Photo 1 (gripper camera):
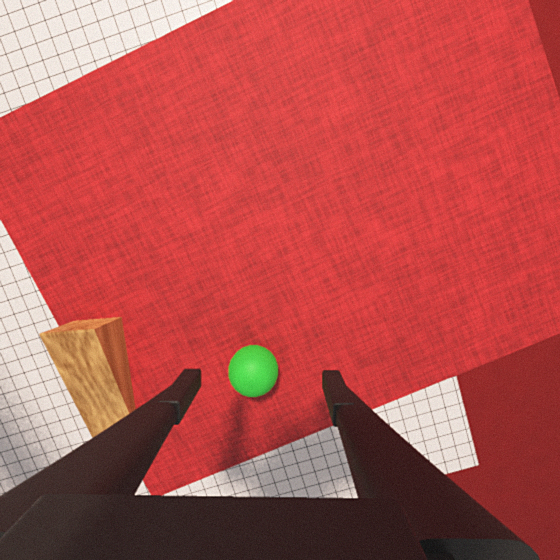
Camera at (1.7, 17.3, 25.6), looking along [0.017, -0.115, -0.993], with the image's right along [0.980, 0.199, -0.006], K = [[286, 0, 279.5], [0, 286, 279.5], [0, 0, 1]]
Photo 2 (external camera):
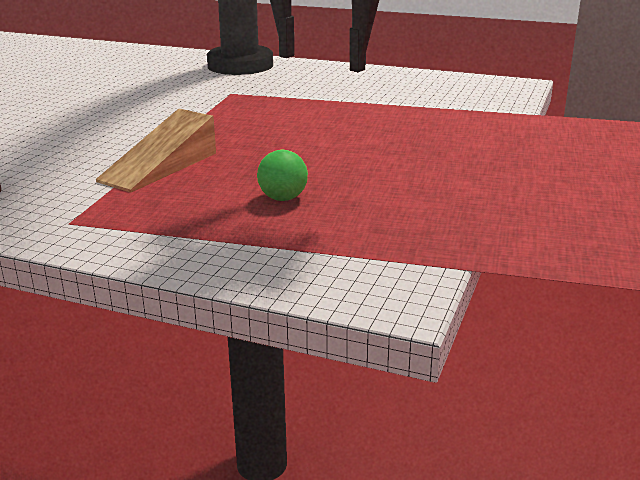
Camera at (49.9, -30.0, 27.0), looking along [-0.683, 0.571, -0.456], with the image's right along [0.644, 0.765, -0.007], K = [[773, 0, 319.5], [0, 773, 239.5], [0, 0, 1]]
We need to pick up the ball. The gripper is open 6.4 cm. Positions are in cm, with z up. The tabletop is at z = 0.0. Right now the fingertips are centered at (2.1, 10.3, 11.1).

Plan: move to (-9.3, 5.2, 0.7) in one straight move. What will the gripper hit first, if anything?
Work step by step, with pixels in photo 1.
Path of the gripper's tip: (261, 378) to (136, 353)
Height above the table: 11.1 cm to 0.7 cm
After 12.5 cm, a finger hits the wedge at (104, 355).
Answer: The wedge
